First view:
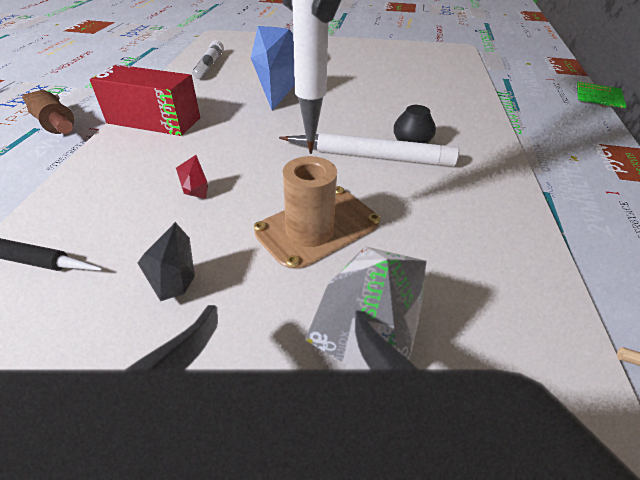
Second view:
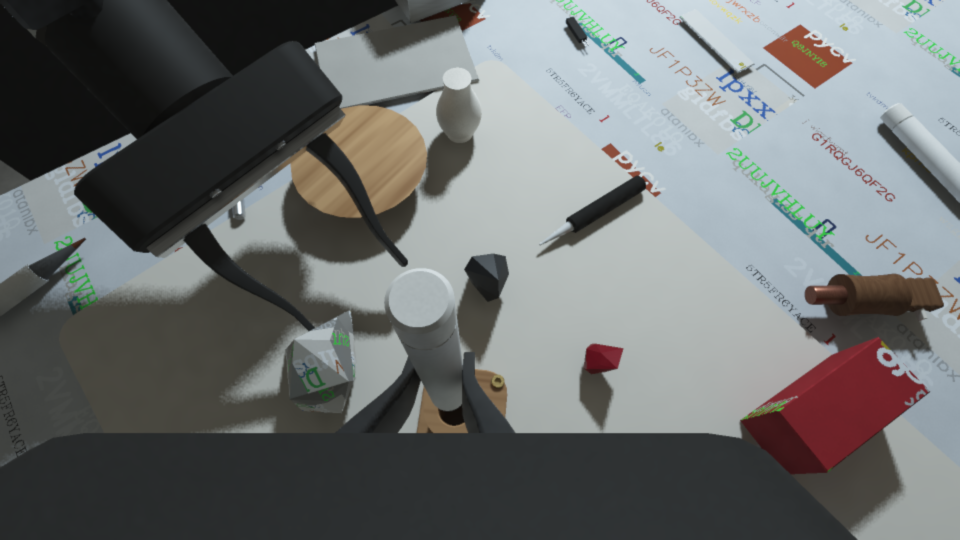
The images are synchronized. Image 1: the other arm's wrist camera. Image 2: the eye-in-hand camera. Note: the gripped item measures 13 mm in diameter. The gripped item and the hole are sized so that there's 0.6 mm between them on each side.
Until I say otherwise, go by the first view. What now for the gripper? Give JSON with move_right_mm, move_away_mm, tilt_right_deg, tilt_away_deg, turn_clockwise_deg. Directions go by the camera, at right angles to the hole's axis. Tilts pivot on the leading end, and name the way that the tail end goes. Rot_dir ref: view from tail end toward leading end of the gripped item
{"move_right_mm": -0.4, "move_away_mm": 0.4, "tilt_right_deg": 0, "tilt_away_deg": 0, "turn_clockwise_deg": 0}
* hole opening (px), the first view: (309, 171)
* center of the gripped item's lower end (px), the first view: (310, 153)
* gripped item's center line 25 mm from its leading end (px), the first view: (310, 101)
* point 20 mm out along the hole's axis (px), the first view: (310, 133)
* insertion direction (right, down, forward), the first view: [-0.01, 0.72, 0.70]
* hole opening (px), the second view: (454, 408)
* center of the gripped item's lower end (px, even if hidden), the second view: (452, 404)
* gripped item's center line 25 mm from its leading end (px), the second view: (448, 394)
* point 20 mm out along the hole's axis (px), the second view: (452, 401)
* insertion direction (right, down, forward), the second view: [0.00, 0.40, 0.92]
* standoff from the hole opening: 10.2 mm
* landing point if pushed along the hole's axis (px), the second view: (453, 408)
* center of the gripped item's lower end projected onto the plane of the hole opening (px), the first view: (310, 171)
